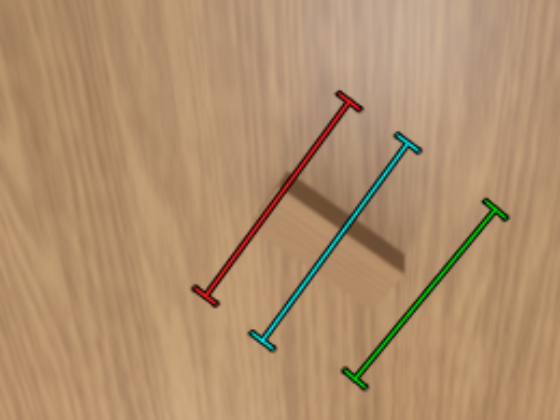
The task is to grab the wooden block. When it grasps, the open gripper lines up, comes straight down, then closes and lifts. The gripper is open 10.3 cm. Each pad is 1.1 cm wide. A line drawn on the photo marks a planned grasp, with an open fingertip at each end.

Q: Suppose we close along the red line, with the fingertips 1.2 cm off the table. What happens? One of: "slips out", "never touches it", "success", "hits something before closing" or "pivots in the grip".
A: success
